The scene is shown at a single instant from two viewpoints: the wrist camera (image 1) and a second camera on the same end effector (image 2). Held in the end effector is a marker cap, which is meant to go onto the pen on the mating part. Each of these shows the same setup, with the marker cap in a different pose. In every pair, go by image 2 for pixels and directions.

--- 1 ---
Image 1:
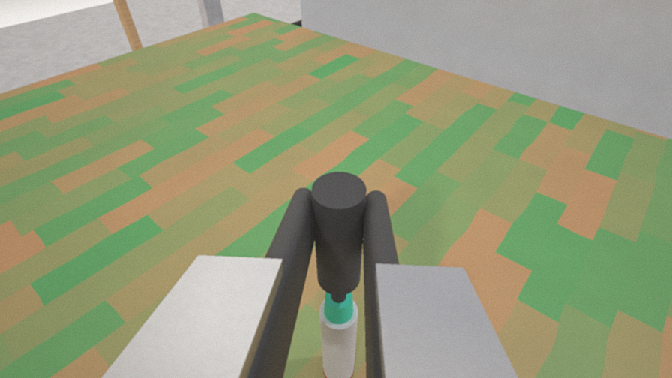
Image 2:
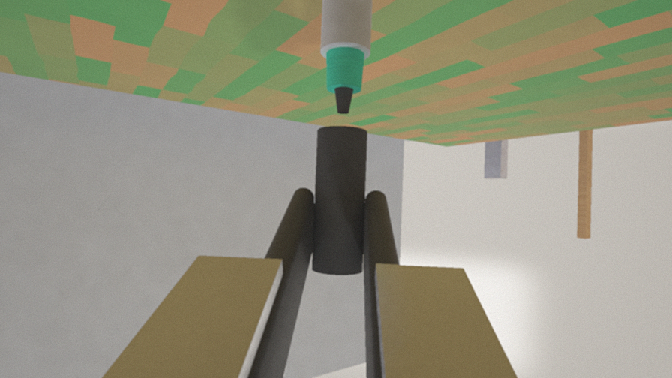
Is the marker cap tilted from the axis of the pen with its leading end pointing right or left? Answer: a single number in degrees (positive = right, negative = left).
0.0

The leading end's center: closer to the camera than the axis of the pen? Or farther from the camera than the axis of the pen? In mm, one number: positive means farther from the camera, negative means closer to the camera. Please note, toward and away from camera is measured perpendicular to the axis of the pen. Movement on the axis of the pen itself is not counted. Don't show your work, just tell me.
0

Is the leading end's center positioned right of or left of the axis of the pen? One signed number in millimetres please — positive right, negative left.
0

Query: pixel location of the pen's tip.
[343, 112]

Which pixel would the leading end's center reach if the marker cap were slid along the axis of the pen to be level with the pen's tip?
[343, 112]

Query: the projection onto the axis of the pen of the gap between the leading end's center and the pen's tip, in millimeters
6

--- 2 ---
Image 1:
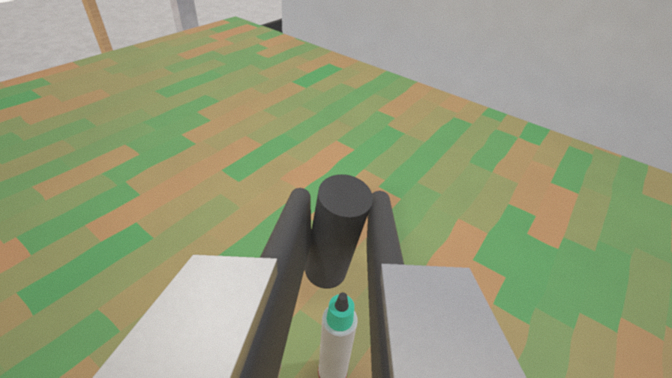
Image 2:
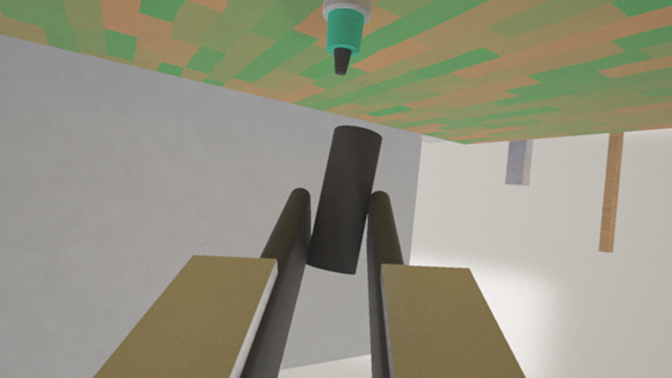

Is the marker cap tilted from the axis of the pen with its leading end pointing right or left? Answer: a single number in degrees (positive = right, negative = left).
5.8

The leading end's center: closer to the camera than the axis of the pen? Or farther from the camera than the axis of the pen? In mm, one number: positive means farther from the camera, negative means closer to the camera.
-2

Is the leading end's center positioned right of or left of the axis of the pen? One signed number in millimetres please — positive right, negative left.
8

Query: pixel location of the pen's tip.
[340, 73]

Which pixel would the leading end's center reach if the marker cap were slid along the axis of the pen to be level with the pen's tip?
[364, 74]

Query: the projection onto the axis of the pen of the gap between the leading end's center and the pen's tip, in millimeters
20

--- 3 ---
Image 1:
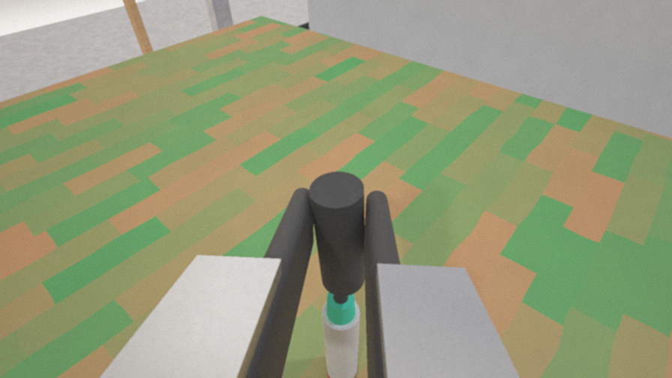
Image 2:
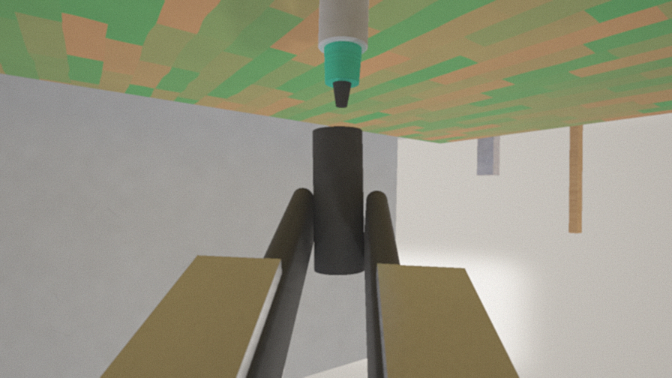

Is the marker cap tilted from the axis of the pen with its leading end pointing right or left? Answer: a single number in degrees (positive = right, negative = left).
-2.2

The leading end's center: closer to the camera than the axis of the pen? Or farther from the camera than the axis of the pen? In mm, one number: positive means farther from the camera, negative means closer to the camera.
-1

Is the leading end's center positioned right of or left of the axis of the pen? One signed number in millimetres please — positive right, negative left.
-1

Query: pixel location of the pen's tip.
[341, 106]

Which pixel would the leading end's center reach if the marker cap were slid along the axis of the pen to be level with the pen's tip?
[338, 105]

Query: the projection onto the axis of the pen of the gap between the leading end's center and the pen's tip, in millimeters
8

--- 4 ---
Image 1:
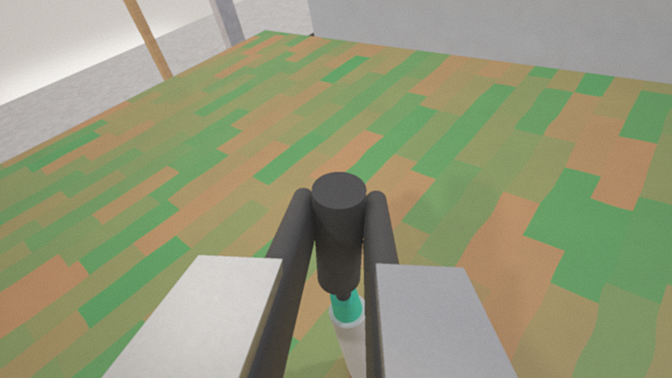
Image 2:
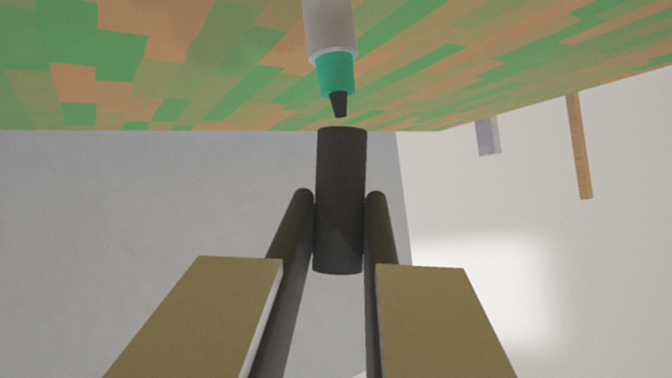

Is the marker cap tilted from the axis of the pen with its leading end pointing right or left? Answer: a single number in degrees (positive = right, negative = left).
9.3

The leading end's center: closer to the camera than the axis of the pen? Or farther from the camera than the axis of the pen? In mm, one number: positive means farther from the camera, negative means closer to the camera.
0

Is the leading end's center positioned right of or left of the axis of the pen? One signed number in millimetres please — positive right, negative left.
0

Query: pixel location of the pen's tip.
[340, 116]

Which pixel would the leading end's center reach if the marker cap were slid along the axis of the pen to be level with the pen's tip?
[340, 116]

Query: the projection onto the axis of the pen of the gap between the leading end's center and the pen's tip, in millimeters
5
